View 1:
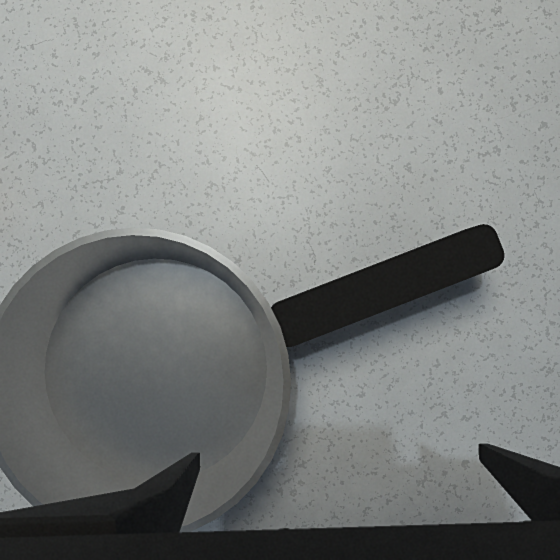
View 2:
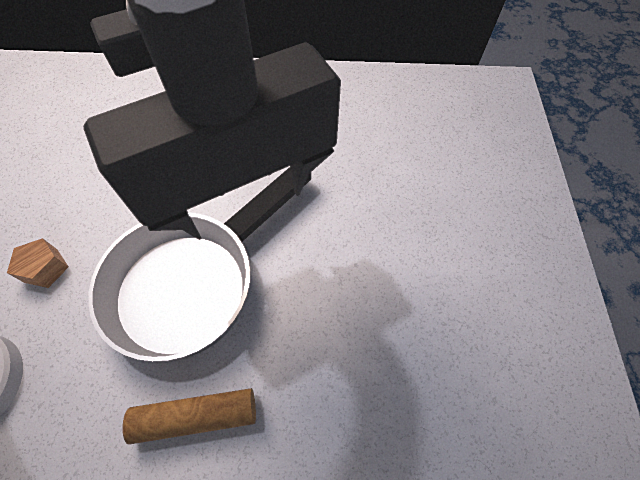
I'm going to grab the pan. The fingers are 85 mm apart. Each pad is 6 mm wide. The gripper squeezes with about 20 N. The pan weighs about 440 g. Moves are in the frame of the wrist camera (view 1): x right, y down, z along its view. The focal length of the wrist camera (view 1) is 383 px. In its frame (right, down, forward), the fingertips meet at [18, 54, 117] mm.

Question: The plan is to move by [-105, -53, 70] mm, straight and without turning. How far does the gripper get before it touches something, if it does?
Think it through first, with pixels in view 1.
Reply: Path of the gripper's tip: [339, 455] to [102, 281]
Height above the table: 95 mm to 25 mm
After 124 mm, a finger hits the pan at [18, 290].
Answer: About 124 mm

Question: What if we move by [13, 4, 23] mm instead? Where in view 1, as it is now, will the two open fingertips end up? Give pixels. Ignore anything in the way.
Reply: [248, 440] and [481, 433]

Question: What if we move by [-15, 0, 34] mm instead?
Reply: [179, 419] and [395, 413]

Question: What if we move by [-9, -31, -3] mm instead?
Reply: [168, 362] and [454, 353]

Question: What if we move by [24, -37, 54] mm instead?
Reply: [278, 320] and [468, 315]

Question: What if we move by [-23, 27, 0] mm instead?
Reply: [124, 547] and [403, 539]

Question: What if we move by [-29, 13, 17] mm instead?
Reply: [127, 473] and [369, 465]

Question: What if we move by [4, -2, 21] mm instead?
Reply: [223, 426] and [458, 419]
